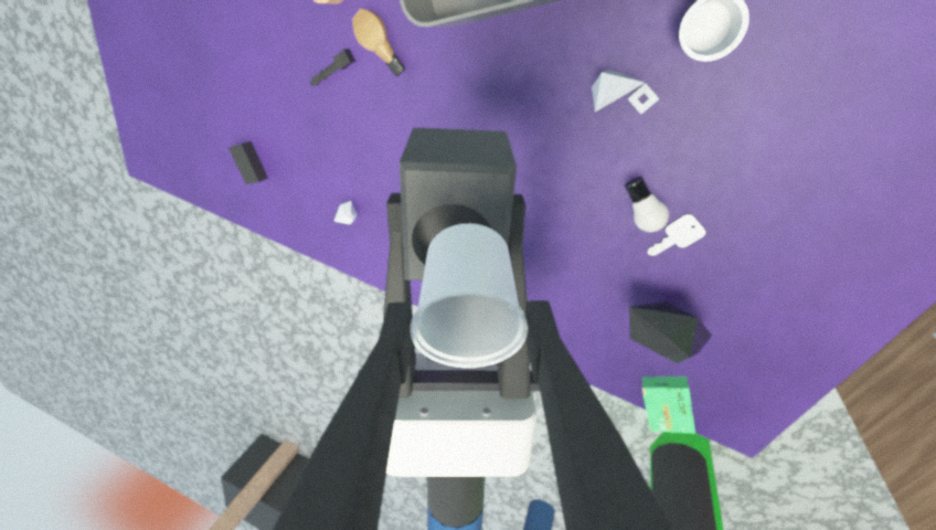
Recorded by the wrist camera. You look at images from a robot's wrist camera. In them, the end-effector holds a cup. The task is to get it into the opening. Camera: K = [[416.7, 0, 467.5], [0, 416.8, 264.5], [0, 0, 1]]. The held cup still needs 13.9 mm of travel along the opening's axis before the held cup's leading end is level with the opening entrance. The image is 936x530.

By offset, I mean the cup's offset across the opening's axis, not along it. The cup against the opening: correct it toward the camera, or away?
away
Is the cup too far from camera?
No
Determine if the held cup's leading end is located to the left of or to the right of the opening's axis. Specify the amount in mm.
6 mm right
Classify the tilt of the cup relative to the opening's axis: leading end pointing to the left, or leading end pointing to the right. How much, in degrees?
0°
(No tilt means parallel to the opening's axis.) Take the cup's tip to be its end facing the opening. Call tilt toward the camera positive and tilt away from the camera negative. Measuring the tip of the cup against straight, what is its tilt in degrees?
+9°
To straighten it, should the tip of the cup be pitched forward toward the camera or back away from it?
The tip should be pitched back away from the camera.
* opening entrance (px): (452, 241)
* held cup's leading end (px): (468, 256)
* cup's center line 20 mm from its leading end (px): (468, 292)
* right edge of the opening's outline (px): (493, 242)
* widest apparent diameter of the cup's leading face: 80 px
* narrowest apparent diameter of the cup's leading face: 61 px
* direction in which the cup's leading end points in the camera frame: [-0.01, -0.67, 0.74]
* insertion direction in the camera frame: [-0.01, -0.54, 0.84]
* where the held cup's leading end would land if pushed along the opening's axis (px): (468, 239)
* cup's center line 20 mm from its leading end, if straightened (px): (468, 286)
